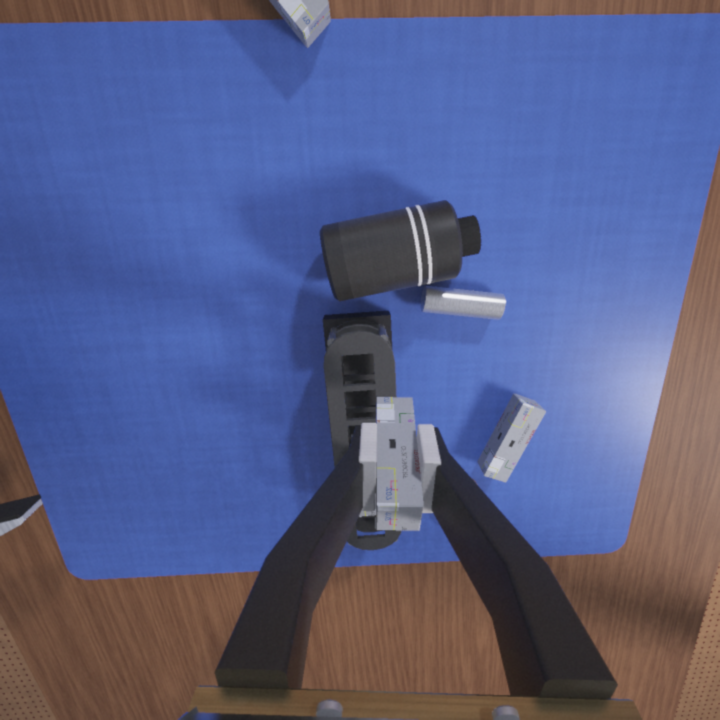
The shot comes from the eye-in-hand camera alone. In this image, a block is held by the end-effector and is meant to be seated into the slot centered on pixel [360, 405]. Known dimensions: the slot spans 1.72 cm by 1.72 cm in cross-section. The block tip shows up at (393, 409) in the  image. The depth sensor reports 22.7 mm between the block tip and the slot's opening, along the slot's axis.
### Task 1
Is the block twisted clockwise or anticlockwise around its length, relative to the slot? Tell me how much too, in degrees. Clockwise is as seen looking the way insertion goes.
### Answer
4° clockwise

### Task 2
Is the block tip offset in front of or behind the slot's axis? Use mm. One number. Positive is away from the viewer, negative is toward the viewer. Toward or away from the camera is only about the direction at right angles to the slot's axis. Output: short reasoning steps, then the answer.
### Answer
Leading end at (393, 409), slot at (360, 405)
Gap along the axis ≈ 22.7 mm
Pushed straight in, it lands at (389, 391)
Its miss has a component of 10.9 px toward the viewer
Scale that way ≈ 1.71 px/mm
Offset = 10.9 / 1.71 = 6.4 mm
So: -6.4

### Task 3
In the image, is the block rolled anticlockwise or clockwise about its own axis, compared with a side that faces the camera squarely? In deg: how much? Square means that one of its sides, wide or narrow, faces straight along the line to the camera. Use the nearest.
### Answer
5° clockwise

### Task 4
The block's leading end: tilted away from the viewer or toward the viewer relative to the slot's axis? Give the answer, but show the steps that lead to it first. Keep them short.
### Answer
If it were straight, the block would be seen about 26° from end-on
It's seen about 44° from end-on
Its back end leans 44 - 26 = 18° away from the viewer, so its leading end points toward the viewer
So: toward

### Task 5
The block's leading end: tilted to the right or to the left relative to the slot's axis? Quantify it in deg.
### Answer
5° right
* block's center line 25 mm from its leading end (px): (395, 450)
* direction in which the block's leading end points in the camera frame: [0.01, -0.62, 0.79]
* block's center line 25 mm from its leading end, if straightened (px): (399, 435)
